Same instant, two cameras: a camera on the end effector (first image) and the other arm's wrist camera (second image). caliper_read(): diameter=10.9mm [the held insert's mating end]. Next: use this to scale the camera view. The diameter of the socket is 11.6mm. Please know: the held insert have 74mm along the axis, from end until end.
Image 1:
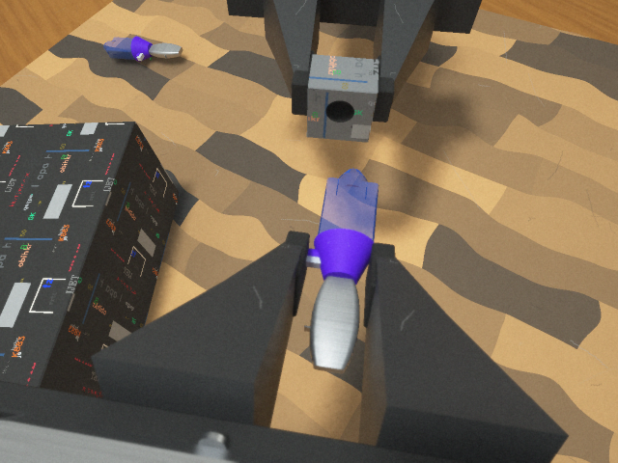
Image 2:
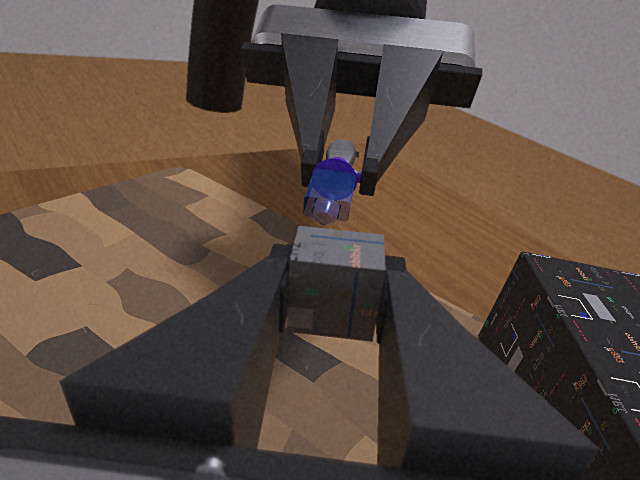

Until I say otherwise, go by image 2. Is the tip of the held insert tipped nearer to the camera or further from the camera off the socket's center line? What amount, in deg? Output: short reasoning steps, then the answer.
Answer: Tip at (323, 218)
50 mm back along its center line: (338, 163)
If it were straight, that would be at (332, 168)
The difference has a component of 5.8 px nearer to the camera
At about 1.97 px/mm, that's 5.8 / 1.97 = 2.9 mm
Its rear end leans asin(2.9 / 50) = 3° that way, so its tip points further from the camera
So: further, 3°
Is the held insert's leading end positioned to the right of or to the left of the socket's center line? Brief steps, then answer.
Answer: Tip at (323, 218), socket at (338, 258)
Gap along the axis ≈ 29.4 mm
Pushed straight in, it lands at (316, 261)
Its miss has a component of 21.7 px to the left
Scale that way ≈ 3.04 px/mm
Offset = 21.7 / 3.04 = 7.1 mm
So: left
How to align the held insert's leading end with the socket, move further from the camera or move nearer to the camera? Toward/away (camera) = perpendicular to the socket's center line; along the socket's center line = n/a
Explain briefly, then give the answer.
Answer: Image 2: tip at (323, 218), socket at (338, 258)
Image 1: tip at (353, 173), socket at (340, 111)
Let g be the gap along the axis, d the offset away from image 2's camera, and s the offset to the right in image 2
s ≈ -7.1 mm
In image 2 it looks 14.6 mm out along the axis: 0.56 g - 0.83 d - 0.04 s = 14.6
In image 1 it looks 21.6 mm out along the axis: 0.68 g + 0.73 d + 0.02 s = 21.6
Solving: g = 29.3 mm, d = 2.5 mm
So: nearer
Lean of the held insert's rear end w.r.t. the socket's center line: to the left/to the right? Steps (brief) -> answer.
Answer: Tip at (323, 218)
50 mm back along its center line: (338, 163)
If it were straight, that would be at (332, 168)
The difference has a component of 5.3 px to the right
At about 2.1 px/mm, that's 5.3 / 2.1 = 2.5 mm
Its rear end leans asin(2.5 / 50) = 3° that way, so its tip points to the left
So: right
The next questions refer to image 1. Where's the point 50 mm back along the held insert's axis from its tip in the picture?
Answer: (338, 293)
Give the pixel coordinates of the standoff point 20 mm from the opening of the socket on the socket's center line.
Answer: (336, 149)
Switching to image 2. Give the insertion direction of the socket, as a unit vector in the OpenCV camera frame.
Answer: [-0.10, 0.53, -0.84]
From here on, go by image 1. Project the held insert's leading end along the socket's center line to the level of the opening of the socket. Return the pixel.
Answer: (357, 117)
